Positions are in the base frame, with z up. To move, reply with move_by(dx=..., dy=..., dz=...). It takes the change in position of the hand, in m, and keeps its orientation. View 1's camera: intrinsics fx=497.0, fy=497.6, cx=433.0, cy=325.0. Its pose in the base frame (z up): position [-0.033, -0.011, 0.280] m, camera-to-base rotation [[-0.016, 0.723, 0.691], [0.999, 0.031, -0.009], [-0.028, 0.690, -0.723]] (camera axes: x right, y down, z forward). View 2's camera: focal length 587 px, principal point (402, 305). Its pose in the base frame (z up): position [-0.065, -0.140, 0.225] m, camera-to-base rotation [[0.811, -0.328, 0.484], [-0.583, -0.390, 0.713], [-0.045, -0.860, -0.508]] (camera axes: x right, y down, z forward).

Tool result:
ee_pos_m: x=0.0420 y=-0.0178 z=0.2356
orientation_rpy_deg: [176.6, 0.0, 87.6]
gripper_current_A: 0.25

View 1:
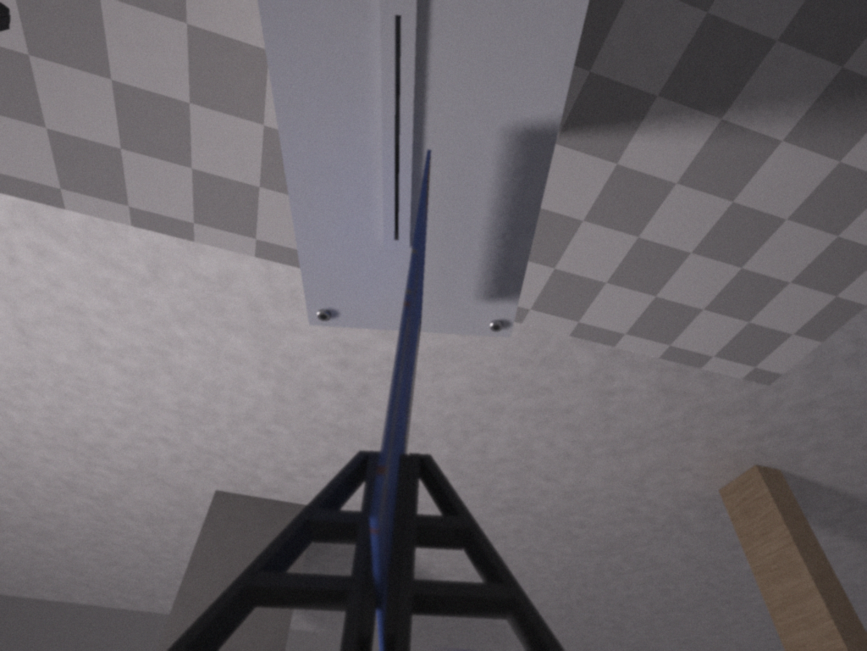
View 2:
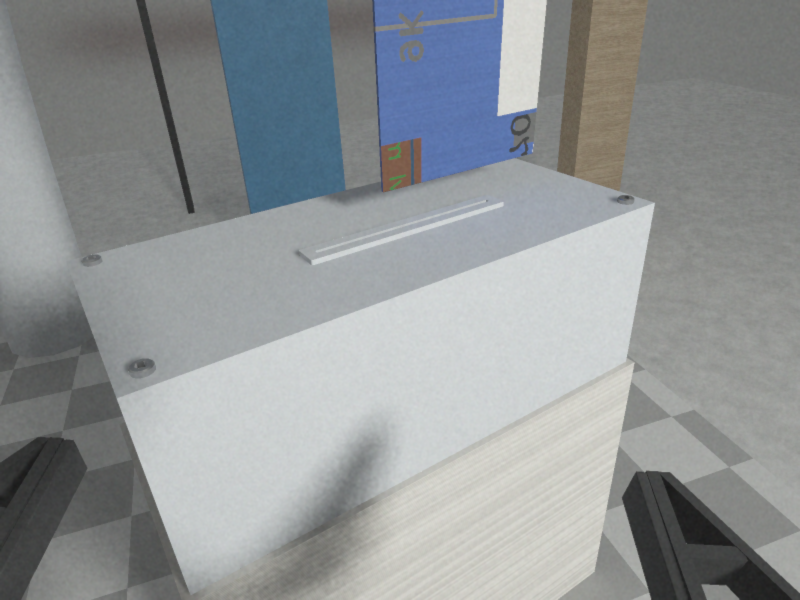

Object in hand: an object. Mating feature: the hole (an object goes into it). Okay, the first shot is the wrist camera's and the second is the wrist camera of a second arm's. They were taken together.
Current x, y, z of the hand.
x=0.0420 y=-0.0178 z=0.2356
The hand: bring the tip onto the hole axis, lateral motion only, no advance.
move_by(dx=-0.0245, dy=-0.0068, dz=0.0000)
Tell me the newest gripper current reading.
0.25 A
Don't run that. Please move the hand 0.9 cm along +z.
move_by(dx=0.0000, dy=0.0000, dz=0.0090)
